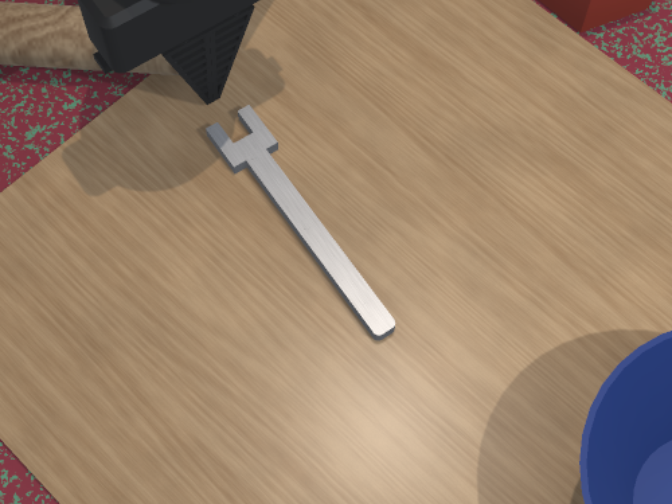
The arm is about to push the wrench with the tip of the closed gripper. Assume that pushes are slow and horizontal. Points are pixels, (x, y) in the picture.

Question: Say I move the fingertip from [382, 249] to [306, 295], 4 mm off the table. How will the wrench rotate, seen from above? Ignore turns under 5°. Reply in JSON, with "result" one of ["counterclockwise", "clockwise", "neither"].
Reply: {"result": "clockwise"}

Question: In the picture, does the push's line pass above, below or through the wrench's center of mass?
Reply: Below it

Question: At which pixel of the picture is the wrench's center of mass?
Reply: [296, 212]

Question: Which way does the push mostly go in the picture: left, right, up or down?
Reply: left
